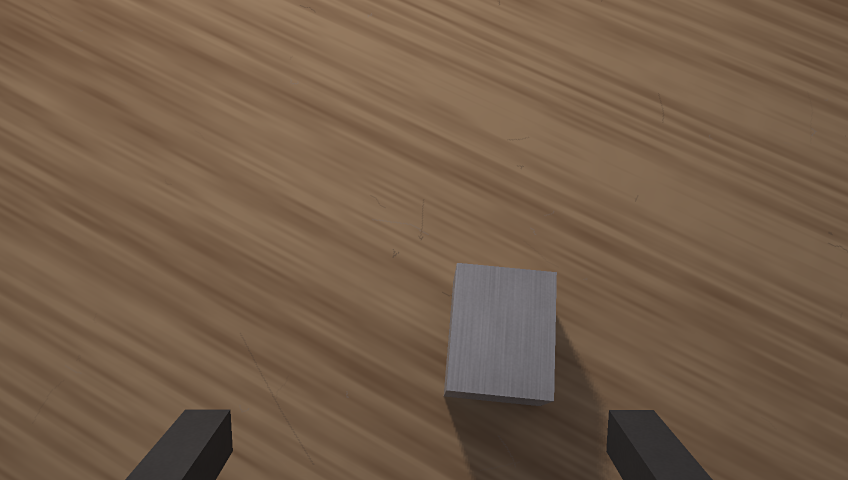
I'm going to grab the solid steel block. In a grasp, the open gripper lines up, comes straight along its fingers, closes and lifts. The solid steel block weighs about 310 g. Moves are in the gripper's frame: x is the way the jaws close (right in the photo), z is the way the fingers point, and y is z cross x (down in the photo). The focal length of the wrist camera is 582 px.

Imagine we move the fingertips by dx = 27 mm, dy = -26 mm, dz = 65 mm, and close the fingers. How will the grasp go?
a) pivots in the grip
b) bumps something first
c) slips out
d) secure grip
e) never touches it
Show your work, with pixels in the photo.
Open fingertips: (360, 275) and (628, 276)
Their height above the table: 19 mm
Way in: clear.
The fingers overlap it by 10 mm from their tips.
Width at the pads: 35 mm
Once gripped, the pads press on it head-on.
Weight: about 310 g
Center of mass: (499, 335)
The pads can hold that.
Answer: d

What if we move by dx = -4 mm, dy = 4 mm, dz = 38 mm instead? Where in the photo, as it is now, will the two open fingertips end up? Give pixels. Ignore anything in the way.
(259, 381) and (558, 382)

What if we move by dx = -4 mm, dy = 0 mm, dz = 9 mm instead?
(227, 411) and (579, 411)

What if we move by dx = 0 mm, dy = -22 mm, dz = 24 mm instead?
(254, 319) and (585, 320)
